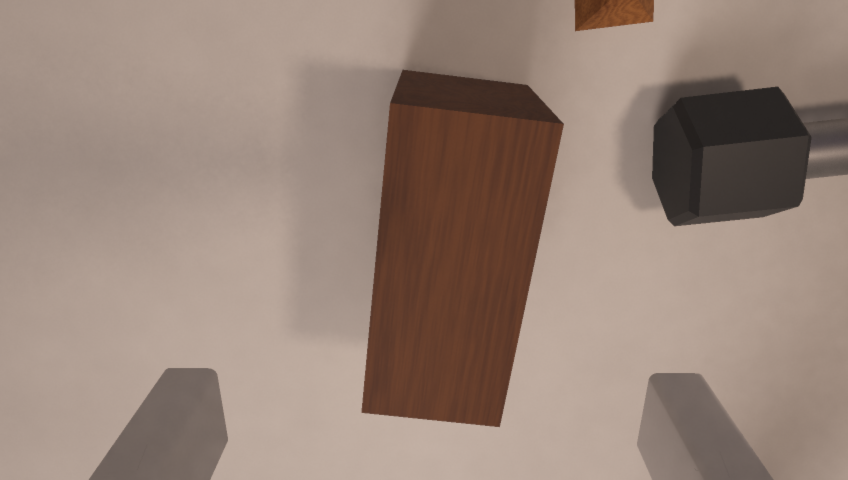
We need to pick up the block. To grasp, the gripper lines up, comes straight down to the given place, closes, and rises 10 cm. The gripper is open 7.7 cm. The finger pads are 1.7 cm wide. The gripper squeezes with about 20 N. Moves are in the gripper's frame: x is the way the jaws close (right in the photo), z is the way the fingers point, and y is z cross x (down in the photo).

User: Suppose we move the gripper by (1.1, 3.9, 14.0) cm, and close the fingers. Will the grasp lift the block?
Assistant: Yes.

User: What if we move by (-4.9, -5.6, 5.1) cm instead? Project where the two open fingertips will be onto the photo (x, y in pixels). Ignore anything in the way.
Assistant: (50, 60) and (386, 61)

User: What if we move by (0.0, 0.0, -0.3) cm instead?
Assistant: (218, 416) and (647, 421)

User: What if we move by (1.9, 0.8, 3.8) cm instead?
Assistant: (352, 331) and (662, 334)

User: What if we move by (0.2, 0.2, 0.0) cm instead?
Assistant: (233, 416) and (648, 420)

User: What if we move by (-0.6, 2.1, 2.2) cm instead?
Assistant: (241, 417) and (571, 421)

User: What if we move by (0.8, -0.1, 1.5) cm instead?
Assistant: (286, 355) and (661, 359)

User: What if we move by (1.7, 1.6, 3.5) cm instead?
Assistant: (346, 367) and (655, 371)
